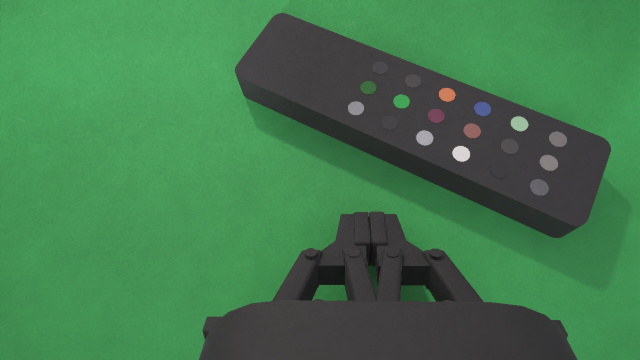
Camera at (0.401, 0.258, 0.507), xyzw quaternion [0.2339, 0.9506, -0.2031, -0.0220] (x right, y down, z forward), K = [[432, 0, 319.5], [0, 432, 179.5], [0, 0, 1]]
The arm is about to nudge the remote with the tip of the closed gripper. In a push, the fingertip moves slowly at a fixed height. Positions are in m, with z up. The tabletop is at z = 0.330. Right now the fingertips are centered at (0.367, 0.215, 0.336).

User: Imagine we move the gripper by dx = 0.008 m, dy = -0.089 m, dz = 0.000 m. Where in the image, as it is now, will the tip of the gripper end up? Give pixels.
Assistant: (263, 76)

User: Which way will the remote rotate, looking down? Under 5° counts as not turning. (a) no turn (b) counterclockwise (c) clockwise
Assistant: c
